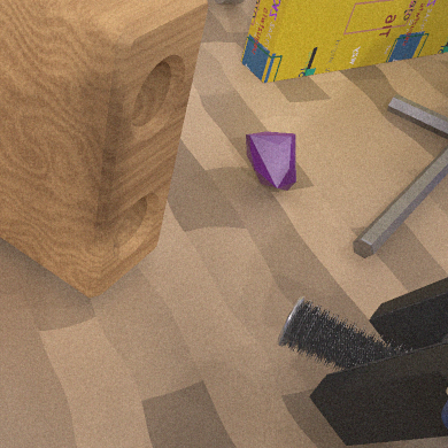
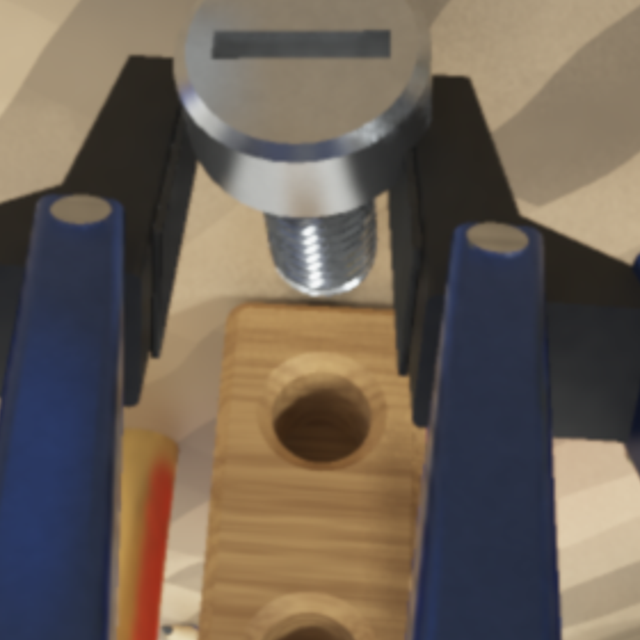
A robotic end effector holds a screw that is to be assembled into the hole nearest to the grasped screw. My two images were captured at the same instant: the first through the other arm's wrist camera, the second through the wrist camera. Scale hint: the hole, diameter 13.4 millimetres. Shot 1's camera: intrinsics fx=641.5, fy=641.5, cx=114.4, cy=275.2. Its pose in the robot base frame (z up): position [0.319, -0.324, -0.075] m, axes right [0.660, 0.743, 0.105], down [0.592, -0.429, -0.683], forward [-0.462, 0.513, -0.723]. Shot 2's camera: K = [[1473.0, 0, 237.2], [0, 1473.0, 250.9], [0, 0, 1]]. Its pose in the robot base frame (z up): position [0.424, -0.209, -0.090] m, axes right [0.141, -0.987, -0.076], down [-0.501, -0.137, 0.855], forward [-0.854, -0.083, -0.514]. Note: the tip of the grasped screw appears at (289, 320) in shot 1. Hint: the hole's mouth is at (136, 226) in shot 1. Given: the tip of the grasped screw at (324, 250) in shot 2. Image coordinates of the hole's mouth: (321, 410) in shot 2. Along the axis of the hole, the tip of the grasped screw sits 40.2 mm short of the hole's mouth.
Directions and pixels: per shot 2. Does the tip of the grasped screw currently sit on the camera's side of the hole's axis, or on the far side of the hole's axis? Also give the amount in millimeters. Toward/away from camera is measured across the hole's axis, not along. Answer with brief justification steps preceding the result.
Shot 2: leading end at (324, 250), hole at (321, 410)
Shot 1: leading end at (289, 320), hole at (136, 226)
Let g be the gap along the axis, d the offset away from shot 2's camera, and s the offset to the right in shot 2
s ≈ -0.5 mm
In shot 2 it looks 17.5 mm out along the axis: 0.42 g + 0.91 d = 17.5
In shot 1 it looks 37.5 mm out along the axis: 0.93 g + 0.27 d - 0.26 s = 37.5
Solving: g = 40.0 mm, d = 0.8 mm
Answer: far side, 0.8 mm

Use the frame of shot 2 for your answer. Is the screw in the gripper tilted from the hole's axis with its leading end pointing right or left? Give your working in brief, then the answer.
Leading end at (324, 250)
30 mm back along its center line: (306, 97)
If it were straight, that would be at (331, 82)
The difference has a component of 23.6 px left
At about 10.85 px/mm, that's 23.6 / 10.85 = 2.2 mm
Its tail end leans asin(2.2 / 30) = 4° that way, so its leading end points right
Answer: right

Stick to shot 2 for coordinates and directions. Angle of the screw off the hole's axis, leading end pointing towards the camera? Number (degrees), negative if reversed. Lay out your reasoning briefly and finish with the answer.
If it were straight, the screw would be seen about 31° from end-on
It's seen about 28° from end-on
Its tail end leans 31 - 28 = 3° towards the camera, so its leading end points away from the camera
Answer: -3
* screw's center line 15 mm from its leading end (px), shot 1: (358, 354)
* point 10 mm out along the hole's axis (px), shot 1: (171, 248)
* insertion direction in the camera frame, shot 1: [-0.78, -0.51, 0.37]
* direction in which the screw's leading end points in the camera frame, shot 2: [0.10, 0.47, 0.88]
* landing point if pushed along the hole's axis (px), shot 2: (317, 406)
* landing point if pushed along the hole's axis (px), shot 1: (137, 227)

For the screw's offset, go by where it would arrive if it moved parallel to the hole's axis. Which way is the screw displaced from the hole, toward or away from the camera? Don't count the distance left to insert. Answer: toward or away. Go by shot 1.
away
